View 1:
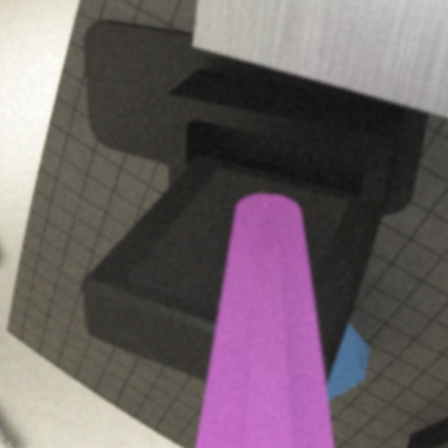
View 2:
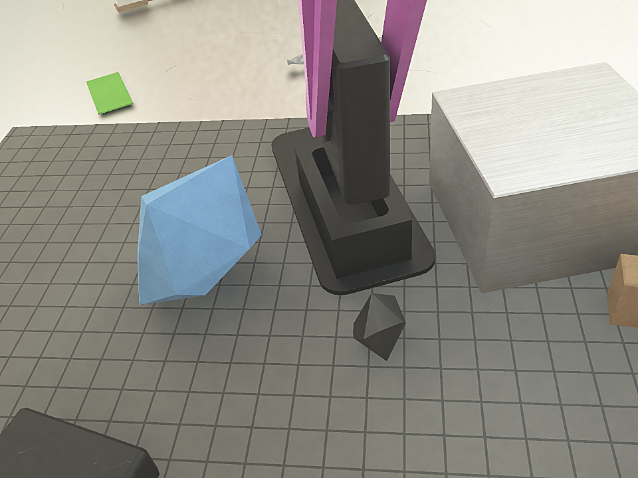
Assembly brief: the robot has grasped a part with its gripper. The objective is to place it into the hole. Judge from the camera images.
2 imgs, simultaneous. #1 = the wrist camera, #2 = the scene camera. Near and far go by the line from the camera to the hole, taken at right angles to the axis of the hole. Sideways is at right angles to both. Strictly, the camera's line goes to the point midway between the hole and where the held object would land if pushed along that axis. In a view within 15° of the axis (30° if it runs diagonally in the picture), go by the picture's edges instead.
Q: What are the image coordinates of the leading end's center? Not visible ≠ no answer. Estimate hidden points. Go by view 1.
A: (284, 202)
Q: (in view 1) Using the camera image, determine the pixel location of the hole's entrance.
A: (270, 166)
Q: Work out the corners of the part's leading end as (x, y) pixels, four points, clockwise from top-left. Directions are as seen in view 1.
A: (201, 156), (379, 202), (368, 247), (198, 201)
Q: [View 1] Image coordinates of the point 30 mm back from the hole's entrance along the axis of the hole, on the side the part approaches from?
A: (231, 221)
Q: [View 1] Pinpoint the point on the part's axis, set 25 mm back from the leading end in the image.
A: (253, 255)
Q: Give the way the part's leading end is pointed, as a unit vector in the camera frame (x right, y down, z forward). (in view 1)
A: [0.38, -0.36, 0.85]
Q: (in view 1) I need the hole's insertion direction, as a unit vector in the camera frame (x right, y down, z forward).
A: [0.40, -0.37, 0.84]
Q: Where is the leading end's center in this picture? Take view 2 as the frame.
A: (351, 162)
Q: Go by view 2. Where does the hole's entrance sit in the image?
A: (347, 179)
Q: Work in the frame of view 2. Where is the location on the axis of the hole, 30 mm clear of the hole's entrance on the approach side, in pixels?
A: (342, 121)
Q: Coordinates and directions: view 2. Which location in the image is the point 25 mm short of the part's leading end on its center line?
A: (348, 110)
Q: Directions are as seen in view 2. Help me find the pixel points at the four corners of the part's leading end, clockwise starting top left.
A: (320, 132), (354, 126), (387, 197), (349, 205)
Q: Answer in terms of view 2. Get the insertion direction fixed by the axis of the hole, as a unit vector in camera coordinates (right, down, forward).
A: [0.10, 0.72, 0.69]
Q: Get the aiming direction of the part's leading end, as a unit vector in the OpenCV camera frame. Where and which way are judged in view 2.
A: [0.08, 0.70, 0.71]
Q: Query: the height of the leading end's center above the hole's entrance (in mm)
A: 16.0
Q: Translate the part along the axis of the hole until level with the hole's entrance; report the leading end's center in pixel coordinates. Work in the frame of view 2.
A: (354, 192)
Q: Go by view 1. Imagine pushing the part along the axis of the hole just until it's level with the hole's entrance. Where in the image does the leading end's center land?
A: (301, 174)
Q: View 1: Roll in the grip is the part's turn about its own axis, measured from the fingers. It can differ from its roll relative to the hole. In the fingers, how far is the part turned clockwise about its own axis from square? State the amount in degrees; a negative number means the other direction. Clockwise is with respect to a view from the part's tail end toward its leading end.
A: 2.4
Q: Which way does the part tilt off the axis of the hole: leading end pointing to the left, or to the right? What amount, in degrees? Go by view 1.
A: 0.8 degrees left
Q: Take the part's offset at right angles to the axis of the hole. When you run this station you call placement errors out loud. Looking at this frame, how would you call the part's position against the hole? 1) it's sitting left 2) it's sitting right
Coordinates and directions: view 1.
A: 2
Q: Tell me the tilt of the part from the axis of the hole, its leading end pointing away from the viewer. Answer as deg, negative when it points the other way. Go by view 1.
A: 1.3
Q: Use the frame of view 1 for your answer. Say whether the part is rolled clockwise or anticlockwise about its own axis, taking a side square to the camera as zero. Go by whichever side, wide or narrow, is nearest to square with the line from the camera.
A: Anticlockwise
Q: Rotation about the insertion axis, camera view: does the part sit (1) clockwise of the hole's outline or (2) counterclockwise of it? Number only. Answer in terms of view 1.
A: 1
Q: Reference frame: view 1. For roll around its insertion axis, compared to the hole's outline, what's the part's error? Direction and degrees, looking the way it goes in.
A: Clockwise 2.3°
